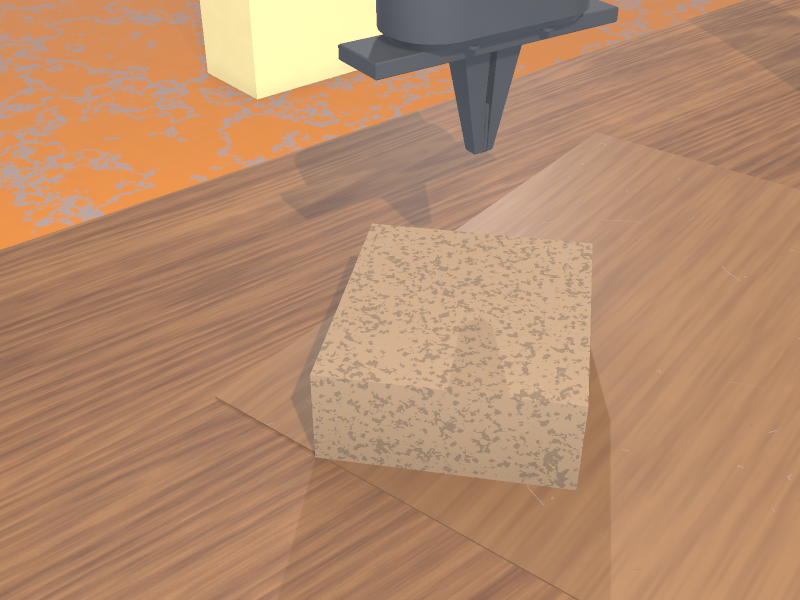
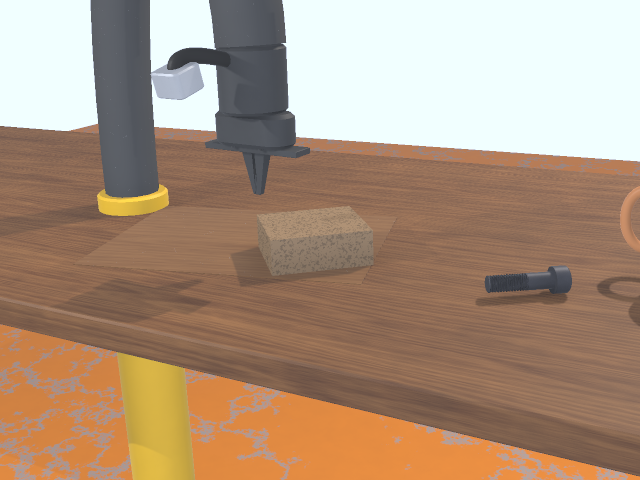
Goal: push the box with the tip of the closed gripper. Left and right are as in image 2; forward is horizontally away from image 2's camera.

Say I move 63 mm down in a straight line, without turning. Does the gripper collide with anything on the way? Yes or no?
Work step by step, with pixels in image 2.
Path of the gripper's tip: (258, 193) to (262, 252)
Height above the table: 72 mm to 10 mm
After 36 mm, a finger hits the box at (263, 227).
Answer: Yes
